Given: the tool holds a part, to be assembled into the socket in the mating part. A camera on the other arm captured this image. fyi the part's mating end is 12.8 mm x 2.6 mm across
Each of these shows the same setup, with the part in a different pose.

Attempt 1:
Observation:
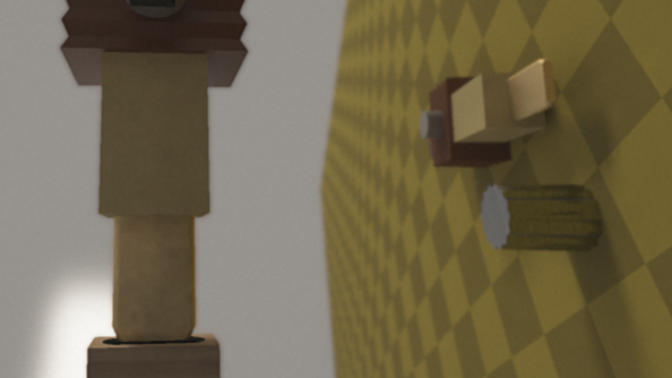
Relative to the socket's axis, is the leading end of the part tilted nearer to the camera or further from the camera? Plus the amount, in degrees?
0 deg

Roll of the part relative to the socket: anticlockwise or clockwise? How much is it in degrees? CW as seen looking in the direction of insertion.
0 deg

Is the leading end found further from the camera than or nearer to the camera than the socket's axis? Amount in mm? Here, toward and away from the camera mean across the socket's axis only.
0.0 mm
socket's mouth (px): (154, 340)
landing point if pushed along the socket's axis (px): (154, 340)

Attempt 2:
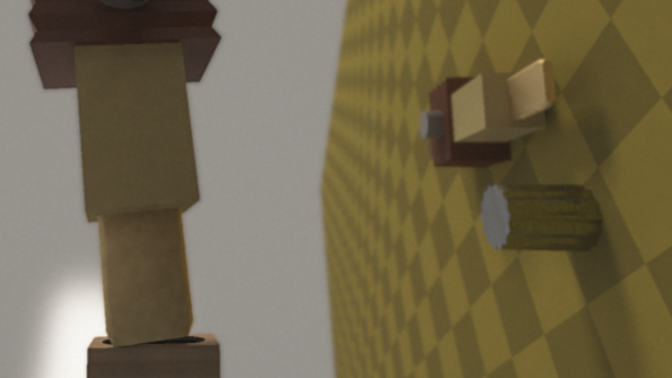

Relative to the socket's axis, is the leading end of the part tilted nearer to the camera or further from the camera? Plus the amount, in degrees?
nearer, 3 deg

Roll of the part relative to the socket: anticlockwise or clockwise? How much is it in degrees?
anticlockwise, 6 deg

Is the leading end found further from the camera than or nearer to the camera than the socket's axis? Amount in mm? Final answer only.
nearer, 3.9 mm
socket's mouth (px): (154, 340)
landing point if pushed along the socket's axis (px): (151, 345)

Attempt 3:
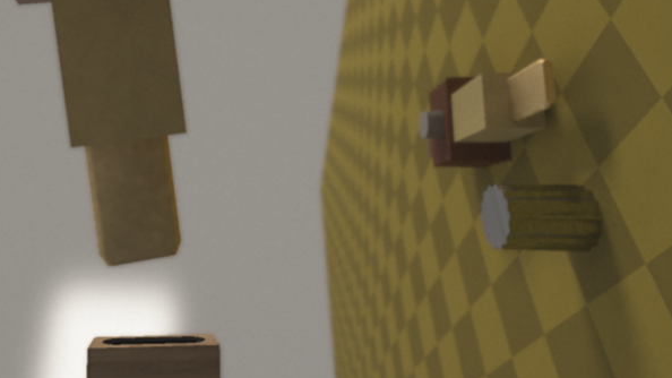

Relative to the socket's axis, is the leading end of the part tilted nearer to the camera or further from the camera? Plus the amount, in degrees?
further, 12 deg

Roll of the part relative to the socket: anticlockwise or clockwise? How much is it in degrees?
anticlockwise, 6 deg

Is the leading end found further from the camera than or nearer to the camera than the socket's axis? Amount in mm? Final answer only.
nearer, 0.7 mm
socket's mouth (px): (154, 340)
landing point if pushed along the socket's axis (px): (141, 341)

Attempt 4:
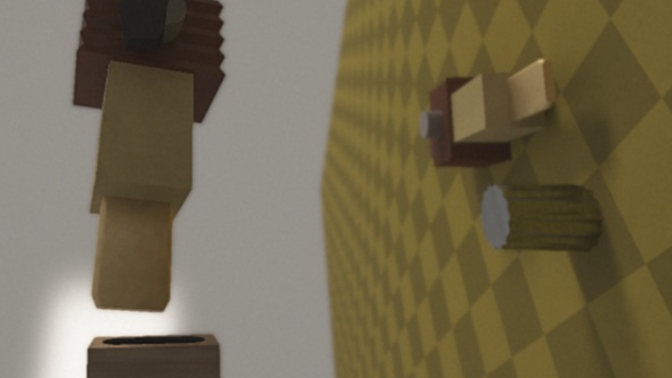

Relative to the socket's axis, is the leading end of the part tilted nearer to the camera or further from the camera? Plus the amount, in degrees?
nearer, 19 deg

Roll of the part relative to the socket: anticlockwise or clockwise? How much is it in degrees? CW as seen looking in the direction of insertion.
anticlockwise, 10 deg

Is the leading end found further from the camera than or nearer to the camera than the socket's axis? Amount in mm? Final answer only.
further, 3.1 mm
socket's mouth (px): (154, 340)
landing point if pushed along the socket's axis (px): (130, 337)

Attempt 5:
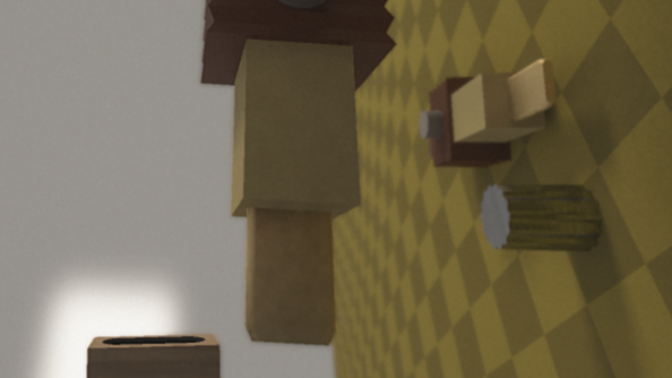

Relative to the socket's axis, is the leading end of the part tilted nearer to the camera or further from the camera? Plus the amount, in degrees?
nearer, 7 deg

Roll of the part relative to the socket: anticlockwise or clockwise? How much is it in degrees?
clockwise, 2 deg

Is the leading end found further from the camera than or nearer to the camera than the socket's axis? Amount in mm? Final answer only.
nearer, 5.4 mm
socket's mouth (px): (154, 340)
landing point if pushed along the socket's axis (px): (290, 348)

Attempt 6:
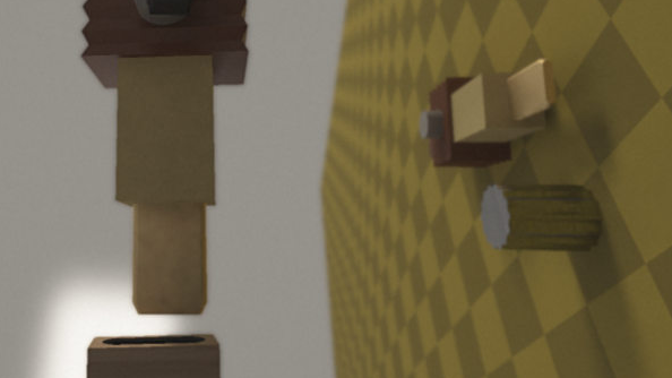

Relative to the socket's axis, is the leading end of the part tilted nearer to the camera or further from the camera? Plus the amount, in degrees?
0 deg

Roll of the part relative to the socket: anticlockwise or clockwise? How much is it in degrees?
clockwise, 8 deg

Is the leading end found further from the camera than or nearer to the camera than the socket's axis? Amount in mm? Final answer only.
further, 7.8 mm
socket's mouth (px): (154, 340)
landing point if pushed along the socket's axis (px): (169, 330)

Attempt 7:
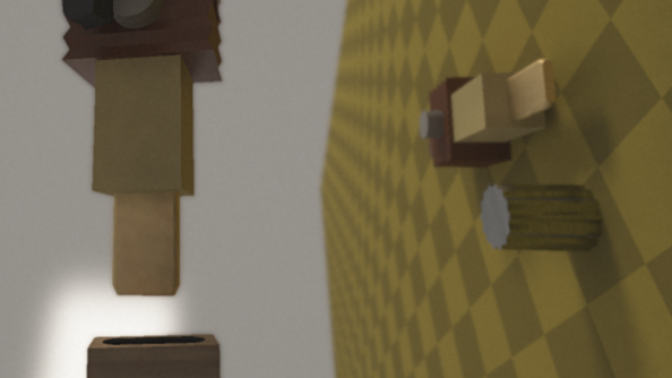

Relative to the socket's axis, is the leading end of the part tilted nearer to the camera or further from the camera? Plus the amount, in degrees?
0 deg

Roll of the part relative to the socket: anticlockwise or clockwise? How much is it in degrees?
clockwise, 13 deg

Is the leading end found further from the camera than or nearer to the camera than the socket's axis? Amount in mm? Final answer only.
further, 14.6 mm
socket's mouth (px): (154, 340)
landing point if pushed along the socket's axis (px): (145, 324)

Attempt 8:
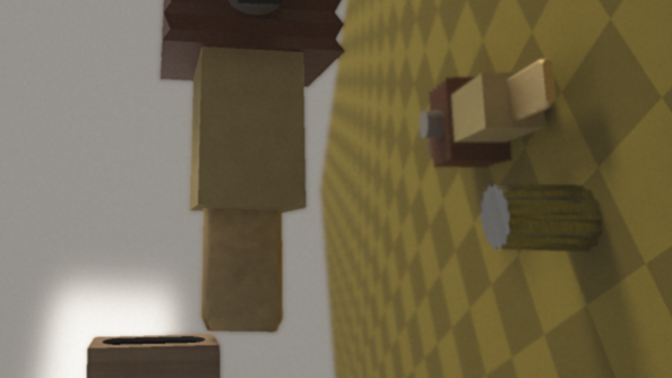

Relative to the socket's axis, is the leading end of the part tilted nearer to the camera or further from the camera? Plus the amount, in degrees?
0 deg

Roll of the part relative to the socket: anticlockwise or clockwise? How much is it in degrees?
anticlockwise, 1 deg

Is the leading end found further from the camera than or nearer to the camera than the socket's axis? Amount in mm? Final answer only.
further, 1.2 mm
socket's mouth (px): (154, 340)
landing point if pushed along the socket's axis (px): (242, 338)
